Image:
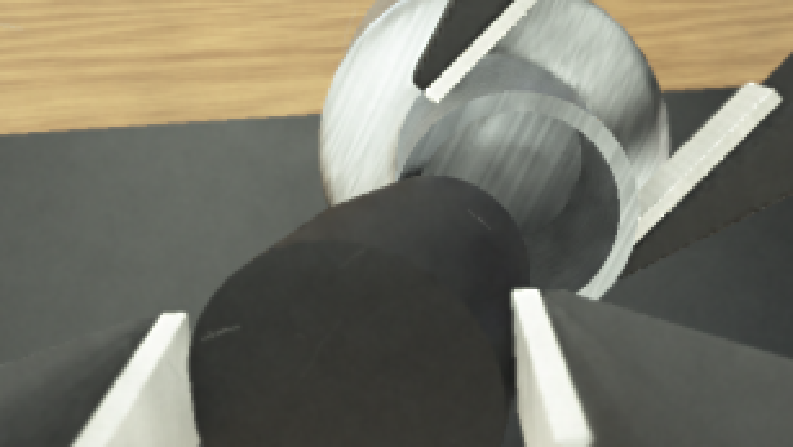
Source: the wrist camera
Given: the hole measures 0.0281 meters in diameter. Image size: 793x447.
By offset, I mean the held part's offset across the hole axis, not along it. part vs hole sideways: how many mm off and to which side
11 mm, left
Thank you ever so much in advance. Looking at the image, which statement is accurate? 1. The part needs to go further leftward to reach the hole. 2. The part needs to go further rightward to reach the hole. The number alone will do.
2
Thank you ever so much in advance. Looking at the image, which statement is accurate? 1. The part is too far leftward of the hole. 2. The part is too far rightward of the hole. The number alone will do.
1
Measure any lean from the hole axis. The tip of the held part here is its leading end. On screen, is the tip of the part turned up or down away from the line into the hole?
up
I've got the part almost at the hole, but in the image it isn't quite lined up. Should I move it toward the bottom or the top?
top
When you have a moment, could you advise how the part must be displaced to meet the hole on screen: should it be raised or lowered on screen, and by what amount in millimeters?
Raised, 1 mm
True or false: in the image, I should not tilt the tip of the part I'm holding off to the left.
False
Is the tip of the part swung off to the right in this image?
Yes.
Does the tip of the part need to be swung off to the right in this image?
No.
